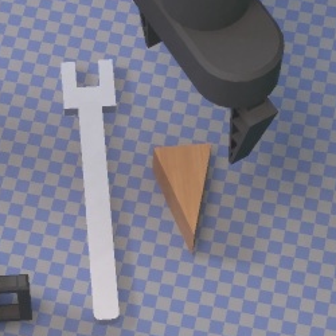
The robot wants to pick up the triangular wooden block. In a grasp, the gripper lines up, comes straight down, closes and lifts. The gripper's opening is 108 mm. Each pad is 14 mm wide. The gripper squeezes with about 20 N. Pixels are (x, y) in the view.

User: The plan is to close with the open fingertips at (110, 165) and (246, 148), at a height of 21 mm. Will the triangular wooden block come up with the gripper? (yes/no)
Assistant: yes
